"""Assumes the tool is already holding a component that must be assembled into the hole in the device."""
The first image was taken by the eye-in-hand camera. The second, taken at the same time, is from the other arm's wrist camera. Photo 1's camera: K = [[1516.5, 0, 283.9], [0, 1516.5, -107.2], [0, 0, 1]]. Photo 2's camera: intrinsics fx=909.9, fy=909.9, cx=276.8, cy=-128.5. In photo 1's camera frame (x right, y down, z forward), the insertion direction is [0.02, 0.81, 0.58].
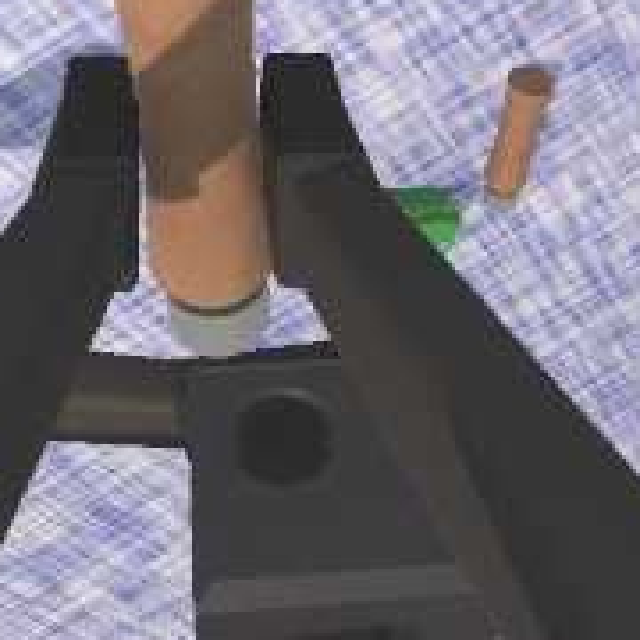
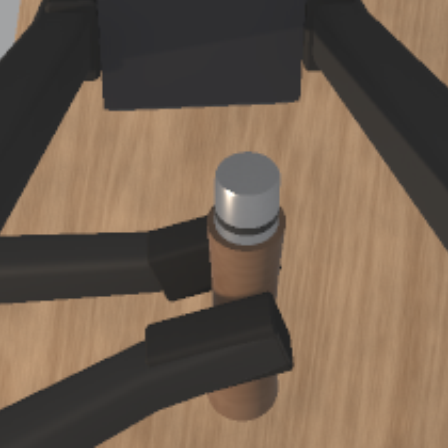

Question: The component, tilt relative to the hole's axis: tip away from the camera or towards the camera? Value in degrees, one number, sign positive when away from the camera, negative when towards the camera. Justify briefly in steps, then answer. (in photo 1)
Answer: Tip at (220, 316)
30 mm back along its center line: (196, 102)
If it were straight, that would be at (206, 101)
The difference has a component of 0.4 px towards the camera
At about 7.68 px/mm, that's 0.4 / 7.68 = 0.1 mm
Its rear end leans asin(0.1 / 30) = 0° that way
Answer: 0

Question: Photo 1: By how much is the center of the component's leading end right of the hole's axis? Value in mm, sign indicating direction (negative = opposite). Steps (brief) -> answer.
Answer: Tip at (220, 316), hole at (281, 435)
Gap along the axis ≈ 15.3 mm
Pushed straight in, it lands at (226, 409)
Its miss has a component of 54.4 px left
Scale that way ≈ 9.37 px/mm
Offset = 54.4 / 9.37 = 5.8 mm
Answer: -5.8

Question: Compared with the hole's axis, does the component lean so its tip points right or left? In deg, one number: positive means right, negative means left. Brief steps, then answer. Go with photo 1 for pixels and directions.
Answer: Tip at (220, 316)
30 mm back along its center line: (196, 102)
If it were straight, that would be at (206, 101)
The difference has a component of 10.1 px left
At about 11.1 px/mm, that's 10.1 / 11.1 = 0.9 mm
Its rear end leans asin(0.9 / 30) = 2° that way, so its tip points right
Answer: +2

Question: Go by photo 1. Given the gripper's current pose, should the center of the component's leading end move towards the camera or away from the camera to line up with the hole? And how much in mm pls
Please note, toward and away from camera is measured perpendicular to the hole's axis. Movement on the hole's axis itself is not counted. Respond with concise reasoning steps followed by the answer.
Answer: Photo 1: tip at (220, 316), hole at (281, 435)
Photo 2: tip at (247, 173), hole at (222, 73)
Let g be the gap along the axis, d the offset away from photo 1's camera, and s the offset to the right in photo 1
s ≈ -5.8 mm
In photo 1 it looks 11.6 mm out along the axis: 0.57 g + 0.82 d + 0.02 s = 11.6
In photo 2 it looks 15.5 mm out along the axis: 0.79 g - 0.05 d - 0.61 s = 15.5
Solving: g = 15.4 mm, d = 3.6 mm
Answer: 3.6 mm towards

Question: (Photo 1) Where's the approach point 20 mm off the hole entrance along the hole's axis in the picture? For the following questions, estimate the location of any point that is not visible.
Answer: (278, 312)

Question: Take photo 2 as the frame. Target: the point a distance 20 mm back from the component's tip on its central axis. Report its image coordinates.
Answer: (245, 266)

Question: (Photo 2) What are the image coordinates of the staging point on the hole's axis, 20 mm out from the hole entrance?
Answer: (221, 170)

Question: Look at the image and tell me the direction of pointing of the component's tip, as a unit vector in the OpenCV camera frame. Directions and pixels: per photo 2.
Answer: [0.03, -0.92, -0.40]

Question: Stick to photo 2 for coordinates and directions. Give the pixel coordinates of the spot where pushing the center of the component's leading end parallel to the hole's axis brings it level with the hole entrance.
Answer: (249, 95)
